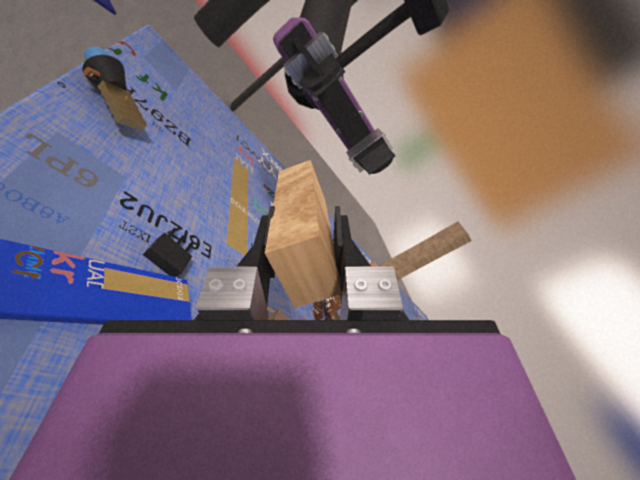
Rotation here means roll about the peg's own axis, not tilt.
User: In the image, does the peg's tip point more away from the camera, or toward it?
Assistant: away

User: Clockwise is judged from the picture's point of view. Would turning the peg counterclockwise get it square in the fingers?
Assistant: no

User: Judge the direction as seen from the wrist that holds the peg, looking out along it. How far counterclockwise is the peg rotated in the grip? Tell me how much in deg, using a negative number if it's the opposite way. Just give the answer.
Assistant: 19

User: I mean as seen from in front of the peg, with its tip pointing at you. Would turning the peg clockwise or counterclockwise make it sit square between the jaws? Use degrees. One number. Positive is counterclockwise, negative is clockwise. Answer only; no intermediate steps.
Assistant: 19

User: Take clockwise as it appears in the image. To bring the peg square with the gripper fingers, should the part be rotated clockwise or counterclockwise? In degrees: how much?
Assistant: 19° clockwise
